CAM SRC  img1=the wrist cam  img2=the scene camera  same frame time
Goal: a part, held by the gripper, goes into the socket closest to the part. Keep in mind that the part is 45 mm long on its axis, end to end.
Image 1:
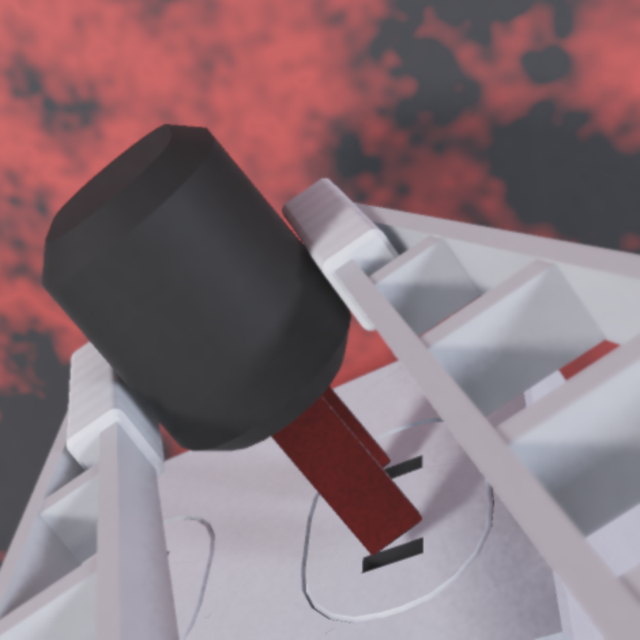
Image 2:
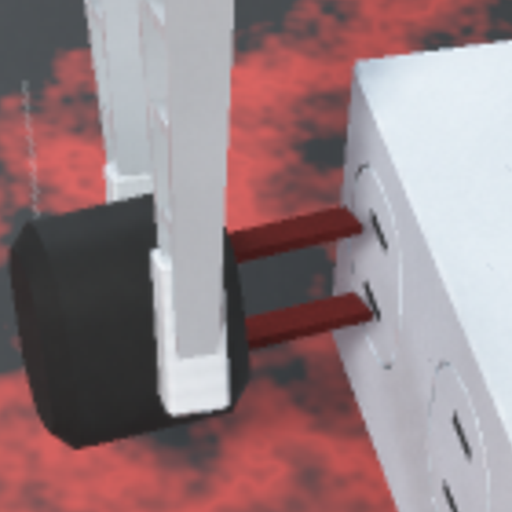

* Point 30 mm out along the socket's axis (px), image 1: (233, 296)
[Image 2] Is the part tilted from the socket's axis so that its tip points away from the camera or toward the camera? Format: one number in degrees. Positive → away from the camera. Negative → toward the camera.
+1
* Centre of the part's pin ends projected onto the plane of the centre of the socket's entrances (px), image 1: (393, 519)
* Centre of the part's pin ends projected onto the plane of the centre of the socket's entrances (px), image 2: (376, 260)
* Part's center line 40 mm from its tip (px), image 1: (141, 217)
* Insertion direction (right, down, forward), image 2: [0.98, -0.12, 0.13]
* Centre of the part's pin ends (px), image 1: (382, 504)
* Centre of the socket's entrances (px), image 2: (375, 266)
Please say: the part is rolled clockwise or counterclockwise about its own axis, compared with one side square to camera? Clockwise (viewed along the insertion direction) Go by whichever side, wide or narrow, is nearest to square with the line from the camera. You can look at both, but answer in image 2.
Clockwise
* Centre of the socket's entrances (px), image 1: (393, 511)
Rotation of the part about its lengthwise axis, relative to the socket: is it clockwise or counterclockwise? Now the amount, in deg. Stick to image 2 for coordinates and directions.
Counterclockwise, 20 deg
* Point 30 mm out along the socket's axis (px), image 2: (153, 297)
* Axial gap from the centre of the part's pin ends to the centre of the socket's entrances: 2.1 mm
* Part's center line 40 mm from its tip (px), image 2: (68, 331)
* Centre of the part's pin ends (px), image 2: (360, 262)
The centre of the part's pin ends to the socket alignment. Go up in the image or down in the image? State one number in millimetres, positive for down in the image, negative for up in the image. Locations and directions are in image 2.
+0.8
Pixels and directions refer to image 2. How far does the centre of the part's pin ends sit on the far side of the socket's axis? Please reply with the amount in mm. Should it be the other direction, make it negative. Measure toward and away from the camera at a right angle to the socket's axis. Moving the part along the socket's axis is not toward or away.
-0.9
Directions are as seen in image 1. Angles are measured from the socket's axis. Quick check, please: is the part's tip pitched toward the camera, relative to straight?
Yes
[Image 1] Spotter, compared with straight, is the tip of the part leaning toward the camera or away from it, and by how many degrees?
Toward the camera, 4°
